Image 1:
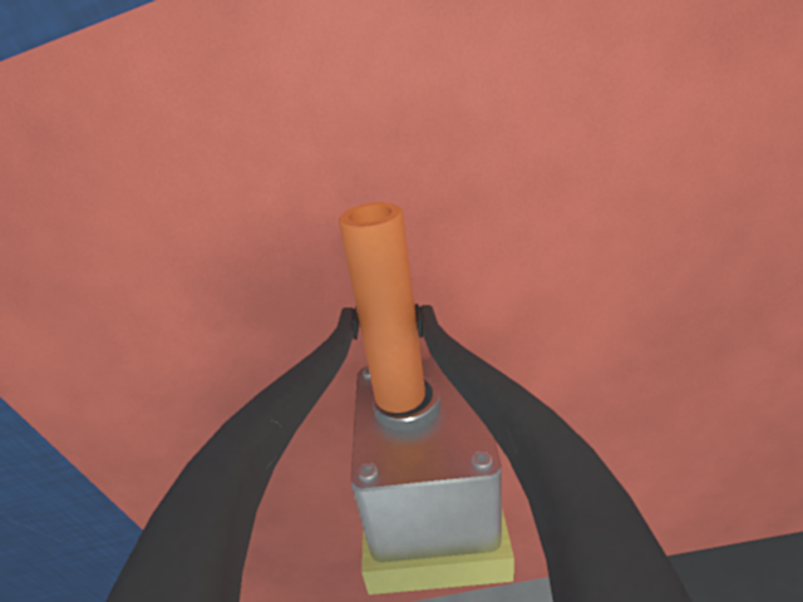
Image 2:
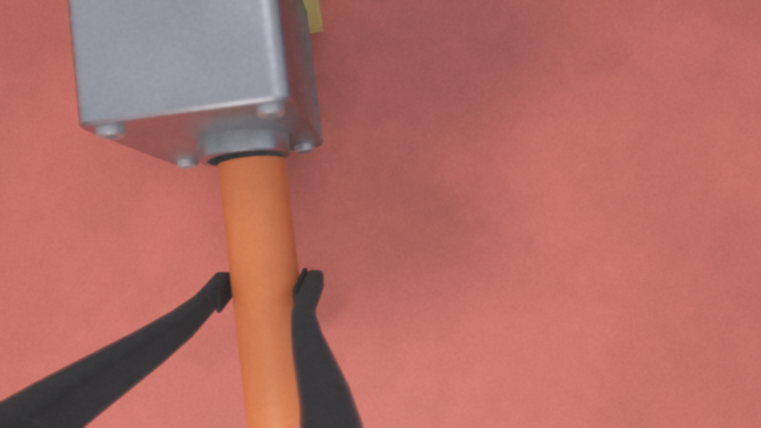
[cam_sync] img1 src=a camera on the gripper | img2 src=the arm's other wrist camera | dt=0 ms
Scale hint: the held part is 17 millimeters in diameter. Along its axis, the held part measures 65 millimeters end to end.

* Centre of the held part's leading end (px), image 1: (399, 393)
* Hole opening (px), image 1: (405, 394)
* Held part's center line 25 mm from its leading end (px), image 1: (390, 334)
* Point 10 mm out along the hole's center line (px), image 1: (401, 372)
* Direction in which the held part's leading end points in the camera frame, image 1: [0.12, 0.82, 0.55]
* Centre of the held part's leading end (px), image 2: (251, 162)
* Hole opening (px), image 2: (245, 159)
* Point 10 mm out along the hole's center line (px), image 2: (249, 197)
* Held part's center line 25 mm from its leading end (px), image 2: (263, 260)
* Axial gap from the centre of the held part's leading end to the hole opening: 1.3 mm
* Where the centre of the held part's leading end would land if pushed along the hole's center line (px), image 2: (251, 157)
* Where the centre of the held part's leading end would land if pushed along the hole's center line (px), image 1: (400, 396)
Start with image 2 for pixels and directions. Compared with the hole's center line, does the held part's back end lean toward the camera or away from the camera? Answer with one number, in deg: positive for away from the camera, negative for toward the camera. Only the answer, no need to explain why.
0.0
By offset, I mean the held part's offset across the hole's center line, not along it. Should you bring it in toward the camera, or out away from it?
Out away from it
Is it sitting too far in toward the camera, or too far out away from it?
Too far in toward the camera
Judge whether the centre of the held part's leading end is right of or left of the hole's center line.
Right
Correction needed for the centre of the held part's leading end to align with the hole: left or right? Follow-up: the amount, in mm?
1.5 mm left
